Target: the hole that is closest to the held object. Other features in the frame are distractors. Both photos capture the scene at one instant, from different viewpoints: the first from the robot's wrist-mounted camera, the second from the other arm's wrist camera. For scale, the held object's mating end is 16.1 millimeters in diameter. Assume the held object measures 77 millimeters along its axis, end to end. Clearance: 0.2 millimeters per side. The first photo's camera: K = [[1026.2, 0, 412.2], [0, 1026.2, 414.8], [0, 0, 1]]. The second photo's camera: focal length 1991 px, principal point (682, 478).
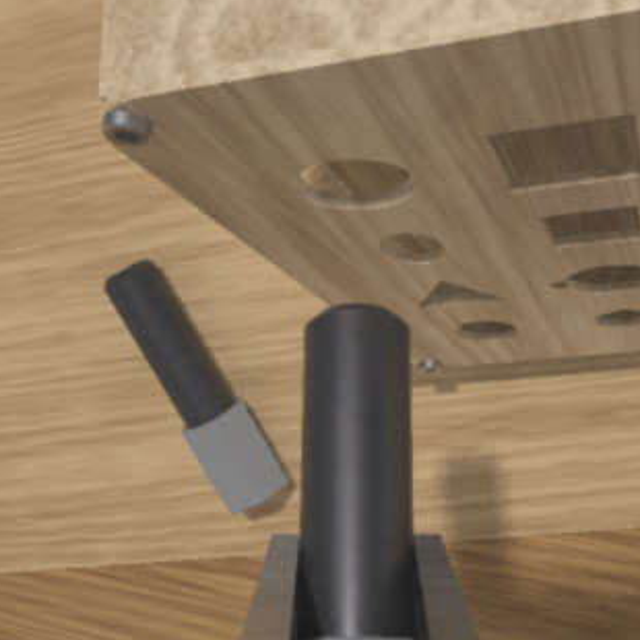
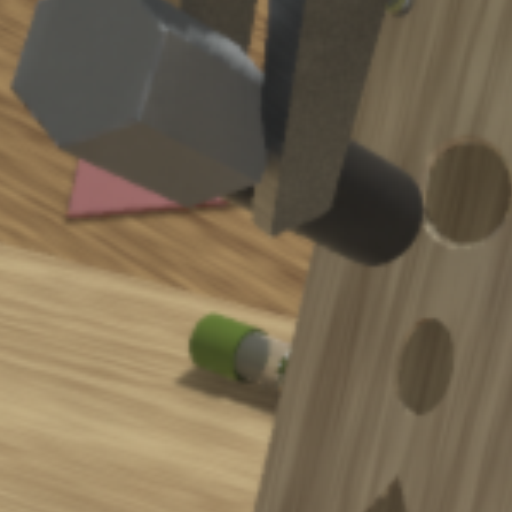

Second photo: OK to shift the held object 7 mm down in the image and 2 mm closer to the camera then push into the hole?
No. That move goes the wrong way. Tilt the held object's rear end 8 degrees down in the image and 2 degrees farther from the camera, pivoting on its tip. Move the held object 7 mm up in the image and 2 mm closer to the camera. Then push it straight in.
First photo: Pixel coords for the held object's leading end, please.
(357, 320)
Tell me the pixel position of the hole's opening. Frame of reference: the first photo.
(355, 186)
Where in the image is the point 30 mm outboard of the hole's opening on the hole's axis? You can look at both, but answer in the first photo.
(356, 384)
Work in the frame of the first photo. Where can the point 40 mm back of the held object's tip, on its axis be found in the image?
(356, 584)
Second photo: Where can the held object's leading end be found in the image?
(382, 217)
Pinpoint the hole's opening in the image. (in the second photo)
(464, 192)
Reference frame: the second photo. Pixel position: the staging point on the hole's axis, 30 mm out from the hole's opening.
(364, 166)
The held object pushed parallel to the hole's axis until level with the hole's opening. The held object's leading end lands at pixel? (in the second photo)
(442, 231)
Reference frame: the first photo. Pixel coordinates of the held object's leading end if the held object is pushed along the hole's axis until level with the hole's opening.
(356, 205)
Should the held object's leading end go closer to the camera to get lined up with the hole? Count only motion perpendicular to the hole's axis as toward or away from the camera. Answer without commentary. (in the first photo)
Yes
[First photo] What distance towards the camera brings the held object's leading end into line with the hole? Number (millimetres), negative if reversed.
7
